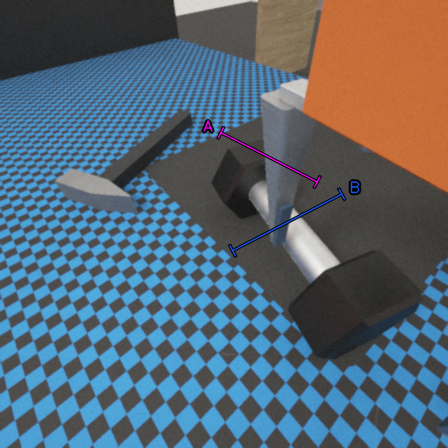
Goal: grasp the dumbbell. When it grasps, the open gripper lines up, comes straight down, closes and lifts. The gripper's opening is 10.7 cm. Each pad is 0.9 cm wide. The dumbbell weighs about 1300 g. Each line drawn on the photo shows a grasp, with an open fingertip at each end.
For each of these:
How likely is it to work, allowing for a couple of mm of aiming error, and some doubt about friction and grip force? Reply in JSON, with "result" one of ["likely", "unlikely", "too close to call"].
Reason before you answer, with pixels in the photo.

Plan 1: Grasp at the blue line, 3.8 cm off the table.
Open fingertips: (232, 250) and (341, 194)
Way in: clear.
The fingers overlap it by 0.5 cm from their tips.
They meet a corner or a slope.
That's too steep for friction to hold.
Answer: {"result": "unlikely"}
